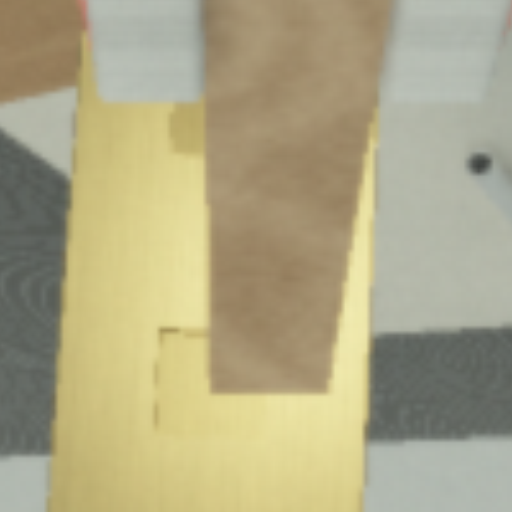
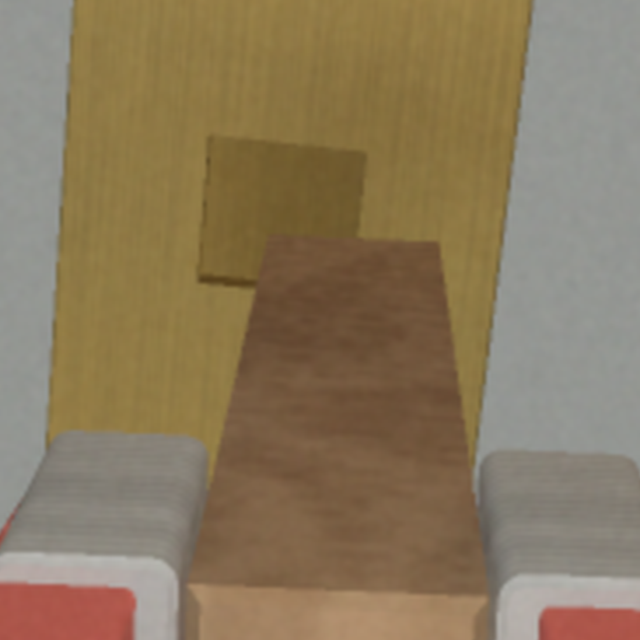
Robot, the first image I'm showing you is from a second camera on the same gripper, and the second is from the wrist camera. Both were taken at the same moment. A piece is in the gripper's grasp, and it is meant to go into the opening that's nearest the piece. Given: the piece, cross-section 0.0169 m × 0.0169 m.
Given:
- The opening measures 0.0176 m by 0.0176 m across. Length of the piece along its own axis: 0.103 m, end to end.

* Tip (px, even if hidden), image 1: x=267, y=341
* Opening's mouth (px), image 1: x=211, y=383
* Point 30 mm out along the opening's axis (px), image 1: x=202, y=333
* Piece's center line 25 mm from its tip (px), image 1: x=273, y=264
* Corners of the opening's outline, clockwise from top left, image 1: x=159, y=328, x=269, y=332, x=264, y=440, x=152, y=435
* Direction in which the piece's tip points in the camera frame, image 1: [-0.02, 0.33, 0.94]
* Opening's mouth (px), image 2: x=281, y=218
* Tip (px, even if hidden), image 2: x=350, y=319
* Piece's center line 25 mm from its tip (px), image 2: x=347, y=383
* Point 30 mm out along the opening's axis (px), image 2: x=256, y=314
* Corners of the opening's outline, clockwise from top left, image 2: x=209, y=134, x=367, y=151, x=351, y=300, x=196, y=282
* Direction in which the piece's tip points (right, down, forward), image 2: [0.01, -0.18, 0.98]
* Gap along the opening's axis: 28 mm
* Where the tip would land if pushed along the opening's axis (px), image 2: x=363, y=229
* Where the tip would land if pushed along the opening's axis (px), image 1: x=269, y=387

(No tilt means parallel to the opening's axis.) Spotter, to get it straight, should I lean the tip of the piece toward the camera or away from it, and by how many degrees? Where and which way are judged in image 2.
Toward the camera, 8.2°

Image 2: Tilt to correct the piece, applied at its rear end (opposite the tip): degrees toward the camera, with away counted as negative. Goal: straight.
-8.2°

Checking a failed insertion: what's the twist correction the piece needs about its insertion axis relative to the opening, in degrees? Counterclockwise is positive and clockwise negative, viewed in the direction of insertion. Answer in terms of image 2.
-3.4°

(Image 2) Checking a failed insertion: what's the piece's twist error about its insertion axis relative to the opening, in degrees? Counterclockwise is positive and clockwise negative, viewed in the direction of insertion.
3.4°

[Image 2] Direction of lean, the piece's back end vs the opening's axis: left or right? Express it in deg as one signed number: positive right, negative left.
0.9

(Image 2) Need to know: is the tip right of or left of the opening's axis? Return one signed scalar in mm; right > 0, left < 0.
9

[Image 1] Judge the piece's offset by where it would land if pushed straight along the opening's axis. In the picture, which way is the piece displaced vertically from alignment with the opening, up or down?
Down

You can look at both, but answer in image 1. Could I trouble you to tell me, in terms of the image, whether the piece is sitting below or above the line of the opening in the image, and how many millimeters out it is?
Below, 1 mm
